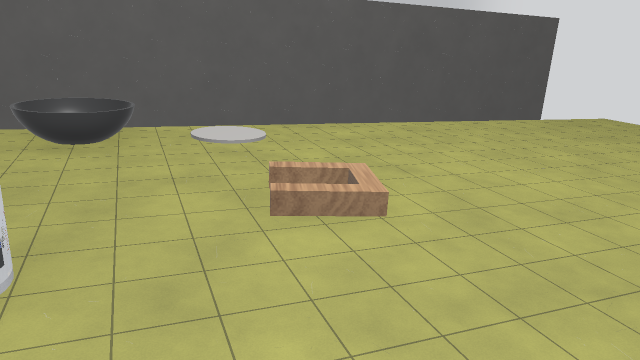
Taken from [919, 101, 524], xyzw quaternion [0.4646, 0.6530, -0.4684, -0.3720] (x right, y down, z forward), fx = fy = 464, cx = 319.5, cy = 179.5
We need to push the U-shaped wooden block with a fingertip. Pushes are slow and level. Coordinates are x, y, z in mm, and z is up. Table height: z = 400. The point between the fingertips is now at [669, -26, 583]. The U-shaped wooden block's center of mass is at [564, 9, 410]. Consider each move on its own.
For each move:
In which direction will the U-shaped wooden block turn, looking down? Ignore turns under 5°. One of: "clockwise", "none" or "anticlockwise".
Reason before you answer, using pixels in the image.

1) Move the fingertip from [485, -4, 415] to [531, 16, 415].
Center of mass: [331, 186]
Path: [340, 157] to [349, 171]
Looking along the push, its line passes 20 mm left of the center of mass.
Pushing on the left turns it clockwise.
Answer: clockwise

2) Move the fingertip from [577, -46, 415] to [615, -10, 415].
Center of mass: [331, 186]
Path: [264, 175] to [288, 194]
Looking along the push, its line passes 49 mm right of the center of mass.
Pushing on the right turns it counterclockwise.
Answer: anticlockwise
